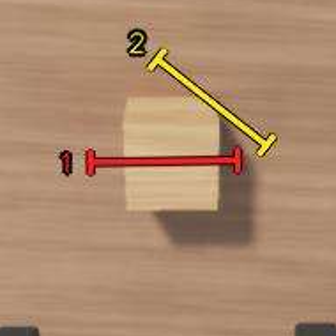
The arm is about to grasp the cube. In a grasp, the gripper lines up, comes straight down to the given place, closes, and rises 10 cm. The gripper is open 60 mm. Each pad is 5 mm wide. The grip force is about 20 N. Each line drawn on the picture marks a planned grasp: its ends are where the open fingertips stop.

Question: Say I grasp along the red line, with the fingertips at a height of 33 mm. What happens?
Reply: It's held firmly, and lifts cleanly.
